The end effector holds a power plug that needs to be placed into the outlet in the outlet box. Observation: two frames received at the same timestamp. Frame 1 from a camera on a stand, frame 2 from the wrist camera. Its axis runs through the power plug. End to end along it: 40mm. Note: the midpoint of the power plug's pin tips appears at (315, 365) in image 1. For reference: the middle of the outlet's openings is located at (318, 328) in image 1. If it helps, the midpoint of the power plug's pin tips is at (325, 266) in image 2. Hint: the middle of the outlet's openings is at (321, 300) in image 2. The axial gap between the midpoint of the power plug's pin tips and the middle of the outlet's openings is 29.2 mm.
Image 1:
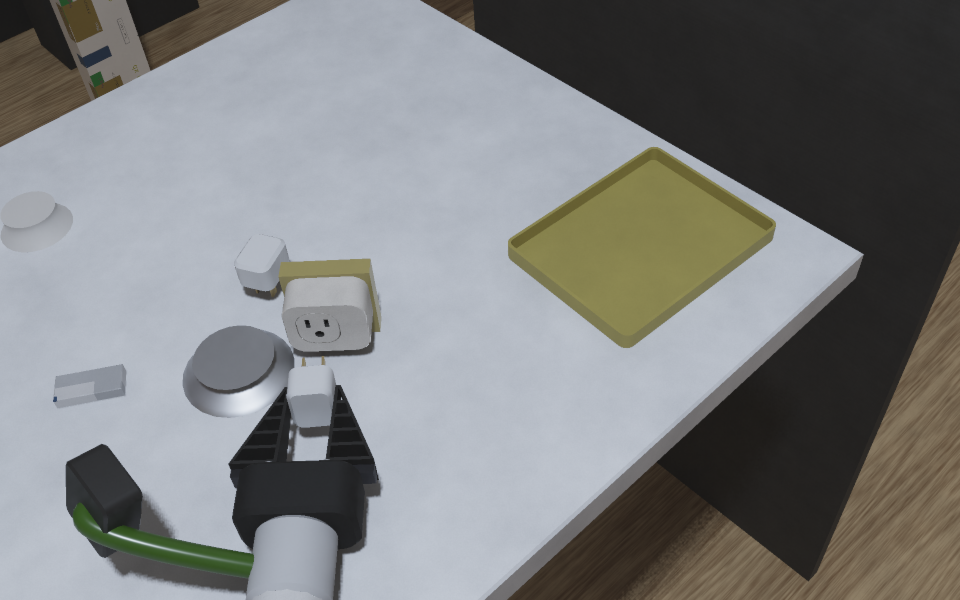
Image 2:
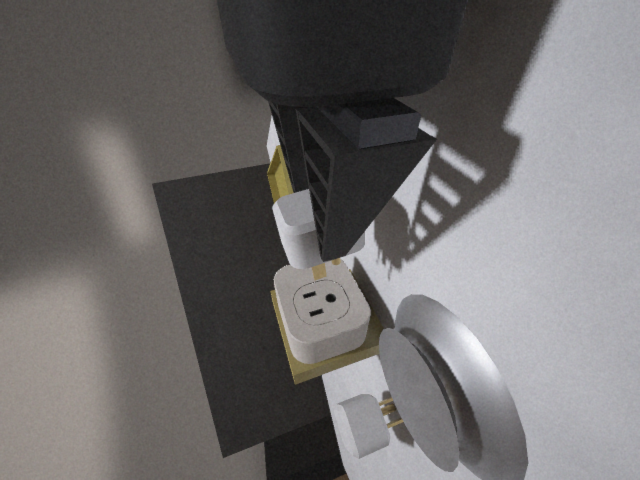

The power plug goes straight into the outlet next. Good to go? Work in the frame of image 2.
No. Tilt the power plug's rear end 6° right, pivoting on its leading end. Shift the power plug 2 mm left and 1 mm toward the camera. Then guide it straight in.
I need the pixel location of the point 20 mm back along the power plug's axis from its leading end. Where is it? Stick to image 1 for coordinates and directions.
(313, 387)
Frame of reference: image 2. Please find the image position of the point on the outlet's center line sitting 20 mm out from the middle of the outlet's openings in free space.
(321, 279)
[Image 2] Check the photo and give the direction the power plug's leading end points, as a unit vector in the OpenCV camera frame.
[0.11, 0.74, 0.66]
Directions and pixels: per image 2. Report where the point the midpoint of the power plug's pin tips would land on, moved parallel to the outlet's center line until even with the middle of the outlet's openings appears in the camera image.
(325, 299)
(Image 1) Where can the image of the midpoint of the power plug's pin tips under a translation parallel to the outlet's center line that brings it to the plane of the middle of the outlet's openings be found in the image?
(319, 330)
